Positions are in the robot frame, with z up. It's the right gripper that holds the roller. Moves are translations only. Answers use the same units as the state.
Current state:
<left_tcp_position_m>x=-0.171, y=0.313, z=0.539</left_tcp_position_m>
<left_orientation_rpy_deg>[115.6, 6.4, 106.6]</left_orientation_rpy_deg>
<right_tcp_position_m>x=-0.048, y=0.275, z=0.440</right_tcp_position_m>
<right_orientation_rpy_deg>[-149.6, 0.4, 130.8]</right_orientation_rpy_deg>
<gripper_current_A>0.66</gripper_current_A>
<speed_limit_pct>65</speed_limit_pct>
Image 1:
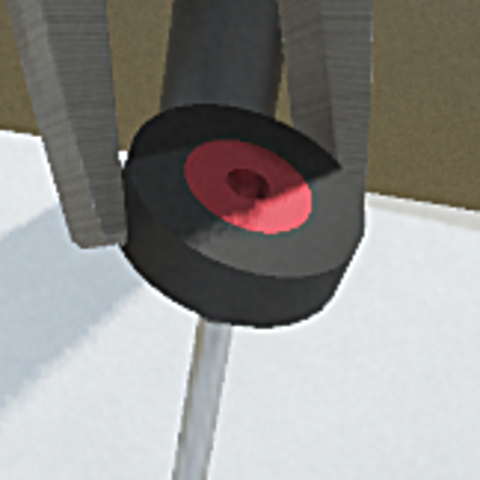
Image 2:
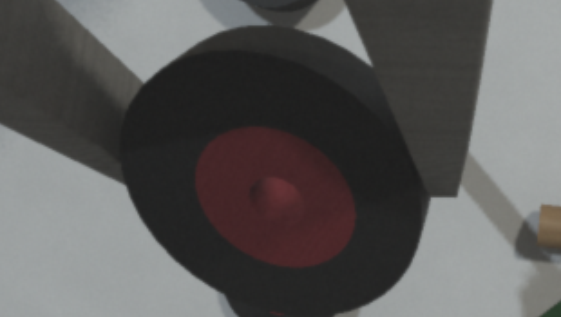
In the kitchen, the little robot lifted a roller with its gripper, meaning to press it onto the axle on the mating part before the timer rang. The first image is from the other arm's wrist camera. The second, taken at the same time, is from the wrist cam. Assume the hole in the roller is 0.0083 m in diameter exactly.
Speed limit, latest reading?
65%

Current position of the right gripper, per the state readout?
x=-0.048, y=0.275, z=0.440
